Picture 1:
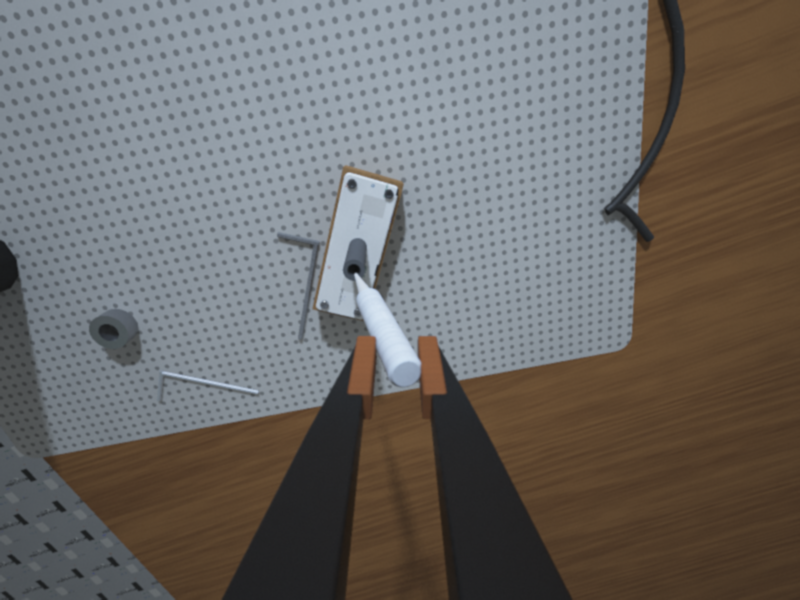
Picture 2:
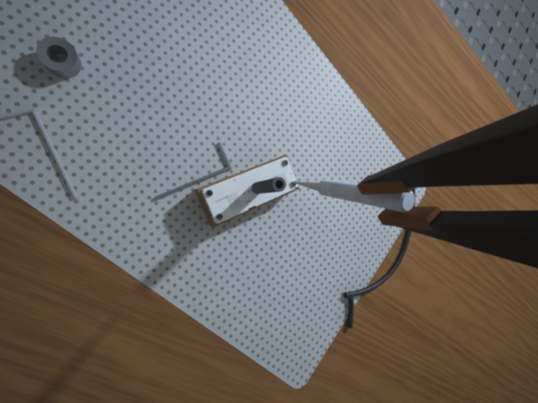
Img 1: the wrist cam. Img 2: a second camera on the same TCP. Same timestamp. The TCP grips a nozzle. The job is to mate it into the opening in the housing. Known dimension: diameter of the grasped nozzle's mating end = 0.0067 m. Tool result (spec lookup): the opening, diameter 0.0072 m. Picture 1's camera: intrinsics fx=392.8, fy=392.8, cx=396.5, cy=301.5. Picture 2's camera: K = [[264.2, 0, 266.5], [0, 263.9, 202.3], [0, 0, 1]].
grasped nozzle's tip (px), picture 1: [355, 274]
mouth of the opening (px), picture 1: [353, 270]
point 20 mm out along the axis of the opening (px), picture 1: [351, 282]
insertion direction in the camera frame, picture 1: [-0.05, -0.37, 0.93]
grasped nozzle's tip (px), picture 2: [293, 182]
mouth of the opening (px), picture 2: [279, 184]
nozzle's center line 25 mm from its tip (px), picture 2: [315, 185]
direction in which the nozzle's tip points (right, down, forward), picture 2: [-0.47, -0.16, 0.87]
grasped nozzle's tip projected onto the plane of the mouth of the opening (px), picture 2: [283, 183]
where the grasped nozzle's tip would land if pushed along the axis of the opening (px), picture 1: [357, 264]
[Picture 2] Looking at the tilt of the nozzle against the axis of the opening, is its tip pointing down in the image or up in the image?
up
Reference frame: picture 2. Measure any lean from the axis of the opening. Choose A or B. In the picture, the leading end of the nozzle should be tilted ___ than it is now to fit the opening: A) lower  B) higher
A
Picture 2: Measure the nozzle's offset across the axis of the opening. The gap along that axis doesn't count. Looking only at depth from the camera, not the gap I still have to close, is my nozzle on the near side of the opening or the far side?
It's on the far side.
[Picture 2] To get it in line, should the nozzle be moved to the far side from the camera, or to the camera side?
To the camera side, 3.8 mm.
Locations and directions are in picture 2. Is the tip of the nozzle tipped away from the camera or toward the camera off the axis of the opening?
toward
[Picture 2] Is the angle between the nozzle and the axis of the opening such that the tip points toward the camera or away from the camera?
toward
